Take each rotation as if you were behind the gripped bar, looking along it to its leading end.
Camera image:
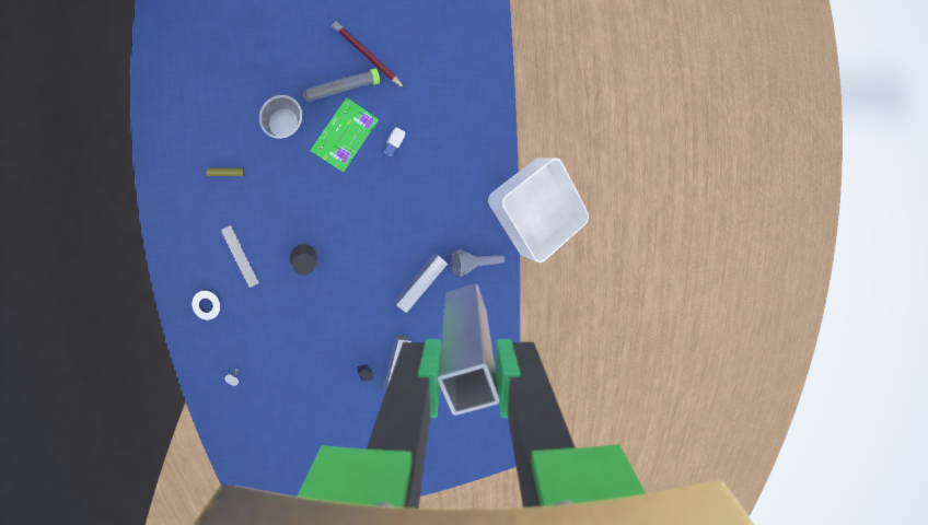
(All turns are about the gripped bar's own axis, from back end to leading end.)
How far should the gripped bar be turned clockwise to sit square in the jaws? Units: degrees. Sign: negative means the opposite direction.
18.3
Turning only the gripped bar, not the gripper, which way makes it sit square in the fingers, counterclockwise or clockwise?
clockwise
